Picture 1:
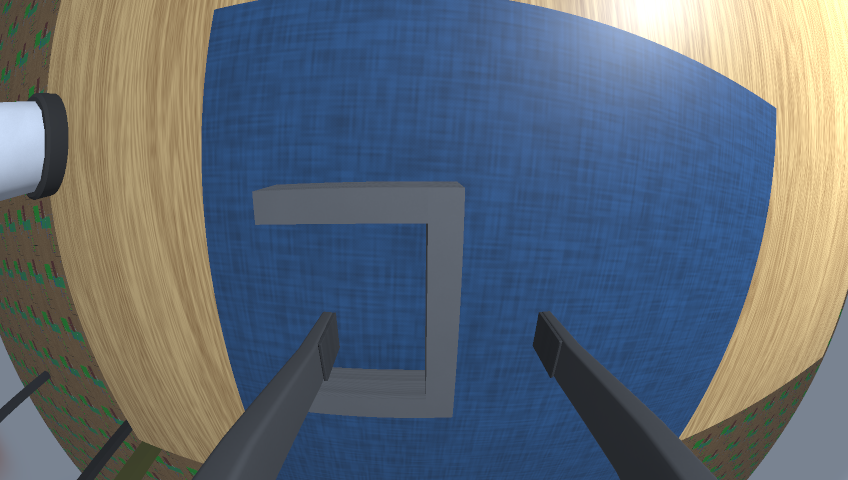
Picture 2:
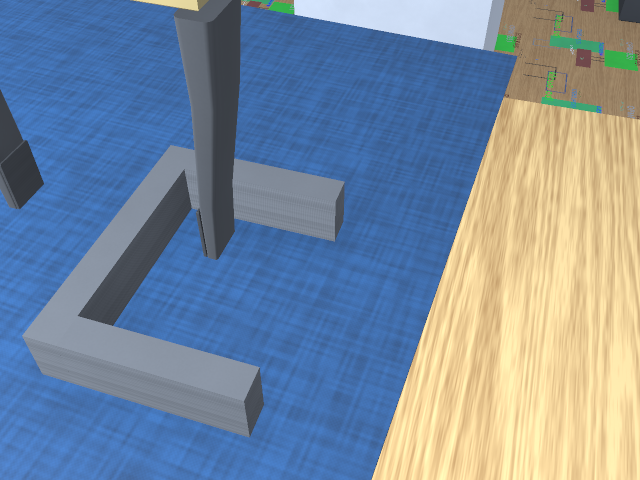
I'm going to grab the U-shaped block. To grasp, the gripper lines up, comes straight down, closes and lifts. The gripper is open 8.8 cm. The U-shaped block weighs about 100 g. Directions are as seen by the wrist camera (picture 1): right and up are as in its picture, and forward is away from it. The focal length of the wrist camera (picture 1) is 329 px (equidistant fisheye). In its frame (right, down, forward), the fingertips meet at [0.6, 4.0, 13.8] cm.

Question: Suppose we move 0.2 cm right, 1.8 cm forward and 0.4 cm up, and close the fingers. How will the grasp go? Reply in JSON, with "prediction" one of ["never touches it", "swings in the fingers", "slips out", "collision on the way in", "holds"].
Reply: {"prediction": "holds"}
